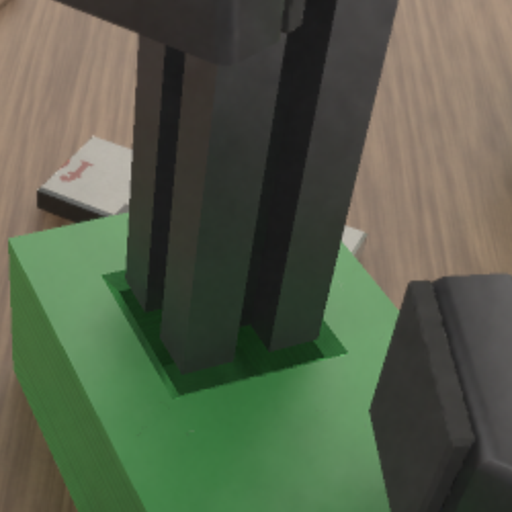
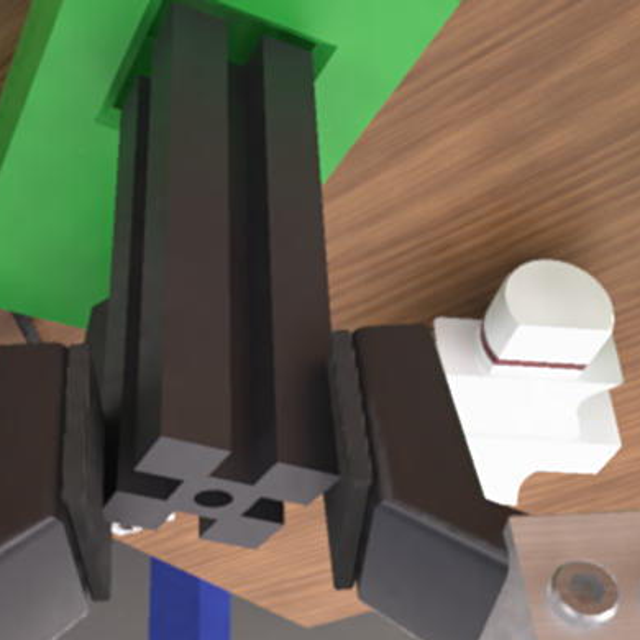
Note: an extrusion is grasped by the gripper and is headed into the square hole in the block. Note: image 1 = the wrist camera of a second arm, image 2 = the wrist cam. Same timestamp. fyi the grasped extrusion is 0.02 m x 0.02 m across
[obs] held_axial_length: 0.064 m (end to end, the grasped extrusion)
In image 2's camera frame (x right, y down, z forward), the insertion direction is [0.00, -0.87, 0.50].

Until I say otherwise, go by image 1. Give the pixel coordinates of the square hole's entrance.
(221, 312)
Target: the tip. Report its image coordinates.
(219, 308)
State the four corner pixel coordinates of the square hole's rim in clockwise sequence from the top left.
(119, 280), (256, 248), (328, 346), (180, 385)
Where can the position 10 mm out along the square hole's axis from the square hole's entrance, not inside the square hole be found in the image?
(229, 256)
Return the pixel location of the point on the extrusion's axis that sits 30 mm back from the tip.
(245, 120)
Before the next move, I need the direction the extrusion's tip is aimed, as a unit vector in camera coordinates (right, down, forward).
[-0.01, 0.67, 0.74]
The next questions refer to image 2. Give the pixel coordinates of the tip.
(213, 83)
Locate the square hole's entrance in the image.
(211, 86)
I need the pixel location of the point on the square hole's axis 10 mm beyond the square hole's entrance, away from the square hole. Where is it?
(211, 138)
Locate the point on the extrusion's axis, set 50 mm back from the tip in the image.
(213, 387)
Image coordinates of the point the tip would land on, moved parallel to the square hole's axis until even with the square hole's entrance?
(213, 82)
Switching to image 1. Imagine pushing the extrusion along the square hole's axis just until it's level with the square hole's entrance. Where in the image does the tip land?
(218, 309)
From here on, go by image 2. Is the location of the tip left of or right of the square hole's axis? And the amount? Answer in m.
right, 0.0003 m
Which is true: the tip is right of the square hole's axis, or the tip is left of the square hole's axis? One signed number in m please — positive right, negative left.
0.0003
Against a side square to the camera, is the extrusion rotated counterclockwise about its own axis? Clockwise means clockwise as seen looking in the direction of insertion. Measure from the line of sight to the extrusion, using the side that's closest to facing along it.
no
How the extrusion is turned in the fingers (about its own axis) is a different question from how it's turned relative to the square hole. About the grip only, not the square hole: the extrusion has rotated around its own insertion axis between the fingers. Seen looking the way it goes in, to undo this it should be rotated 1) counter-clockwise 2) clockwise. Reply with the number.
1
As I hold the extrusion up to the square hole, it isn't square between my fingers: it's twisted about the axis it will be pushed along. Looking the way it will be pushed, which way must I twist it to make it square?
Counterclockwise
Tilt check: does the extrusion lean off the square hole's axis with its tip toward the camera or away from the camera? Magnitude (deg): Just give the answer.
0°
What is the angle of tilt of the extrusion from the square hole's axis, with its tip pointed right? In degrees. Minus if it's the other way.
0
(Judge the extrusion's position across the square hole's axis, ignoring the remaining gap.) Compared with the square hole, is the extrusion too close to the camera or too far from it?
Too close
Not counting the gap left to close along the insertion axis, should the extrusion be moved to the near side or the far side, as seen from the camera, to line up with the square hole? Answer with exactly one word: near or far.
far
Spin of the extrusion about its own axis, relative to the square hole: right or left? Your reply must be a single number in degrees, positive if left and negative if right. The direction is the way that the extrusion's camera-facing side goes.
0
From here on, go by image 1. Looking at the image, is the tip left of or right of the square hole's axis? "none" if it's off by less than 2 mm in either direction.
none
